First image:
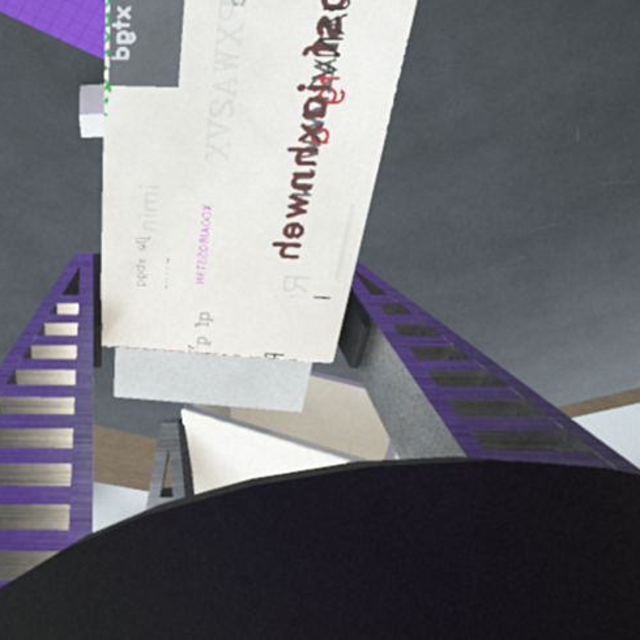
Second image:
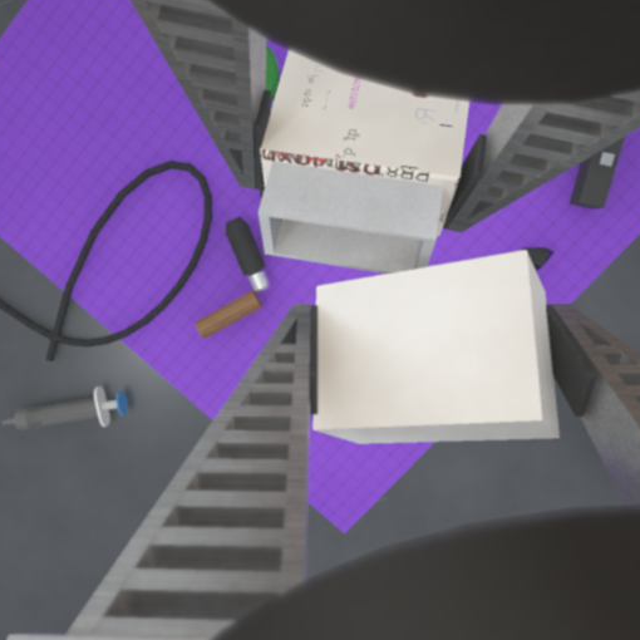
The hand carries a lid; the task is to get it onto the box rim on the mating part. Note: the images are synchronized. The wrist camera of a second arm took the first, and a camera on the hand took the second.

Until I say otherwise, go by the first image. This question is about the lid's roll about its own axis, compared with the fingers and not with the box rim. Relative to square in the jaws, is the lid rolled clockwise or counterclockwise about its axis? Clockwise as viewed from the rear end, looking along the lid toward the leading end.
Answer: Counterclockwise

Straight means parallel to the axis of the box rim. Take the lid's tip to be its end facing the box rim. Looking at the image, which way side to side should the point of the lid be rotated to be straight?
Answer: Right

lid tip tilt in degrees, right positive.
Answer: -8

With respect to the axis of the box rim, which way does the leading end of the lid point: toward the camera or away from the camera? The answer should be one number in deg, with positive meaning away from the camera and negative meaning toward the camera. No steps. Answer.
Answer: -8

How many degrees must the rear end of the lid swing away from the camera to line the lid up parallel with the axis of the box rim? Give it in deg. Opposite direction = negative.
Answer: -8

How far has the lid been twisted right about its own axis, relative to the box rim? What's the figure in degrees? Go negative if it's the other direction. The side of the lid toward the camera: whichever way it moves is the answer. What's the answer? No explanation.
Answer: -27

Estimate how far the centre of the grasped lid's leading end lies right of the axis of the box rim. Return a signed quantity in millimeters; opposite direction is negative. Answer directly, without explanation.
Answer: 18

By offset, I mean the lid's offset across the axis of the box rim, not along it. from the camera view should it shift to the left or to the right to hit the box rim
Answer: to the left
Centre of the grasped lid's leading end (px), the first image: [294, 402]
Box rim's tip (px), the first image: [204, 378]
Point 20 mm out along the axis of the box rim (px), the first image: [195, 454]
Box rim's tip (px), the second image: [343, 247]
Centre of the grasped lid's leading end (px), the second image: [429, 287]
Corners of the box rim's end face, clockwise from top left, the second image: [258, 212], [436, 239], [422, 279], [265, 253]
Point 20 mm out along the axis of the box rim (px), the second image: [325, 336]
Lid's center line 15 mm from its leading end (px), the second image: [432, 361]
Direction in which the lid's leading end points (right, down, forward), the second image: [0.04, -0.95, 0.31]
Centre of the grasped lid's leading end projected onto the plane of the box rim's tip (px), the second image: [433, 265]
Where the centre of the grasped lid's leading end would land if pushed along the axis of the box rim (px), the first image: [298, 381]
